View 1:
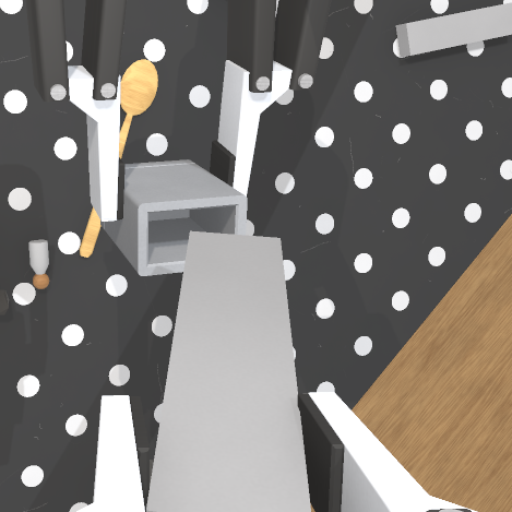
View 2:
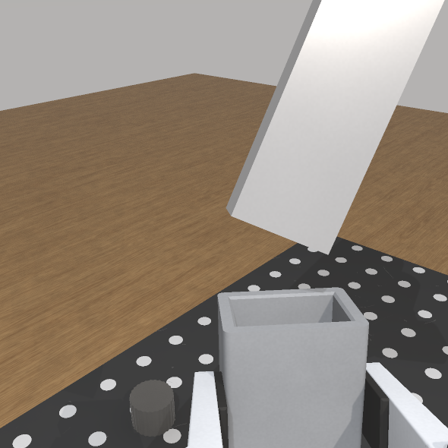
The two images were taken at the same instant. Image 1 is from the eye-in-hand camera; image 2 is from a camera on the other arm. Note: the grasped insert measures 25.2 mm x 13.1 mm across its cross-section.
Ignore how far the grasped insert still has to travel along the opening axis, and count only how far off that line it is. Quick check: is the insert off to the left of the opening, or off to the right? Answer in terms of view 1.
It's off to the right.
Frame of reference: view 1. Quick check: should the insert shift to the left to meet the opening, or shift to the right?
It should shift to the left.
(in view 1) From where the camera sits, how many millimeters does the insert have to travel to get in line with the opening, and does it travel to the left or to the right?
3.8 mm, to the left
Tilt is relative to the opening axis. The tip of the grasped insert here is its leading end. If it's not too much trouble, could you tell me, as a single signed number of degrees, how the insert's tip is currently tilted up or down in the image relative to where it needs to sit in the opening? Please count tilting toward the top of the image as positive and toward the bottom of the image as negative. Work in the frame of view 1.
+6°
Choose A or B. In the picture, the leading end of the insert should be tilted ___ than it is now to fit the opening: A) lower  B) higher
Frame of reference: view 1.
A
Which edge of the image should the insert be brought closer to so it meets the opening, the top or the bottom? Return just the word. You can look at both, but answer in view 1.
bottom
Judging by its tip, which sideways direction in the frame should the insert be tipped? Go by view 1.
Left
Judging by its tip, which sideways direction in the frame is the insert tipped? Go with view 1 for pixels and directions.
Right
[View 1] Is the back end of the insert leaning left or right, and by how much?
Left, 24°
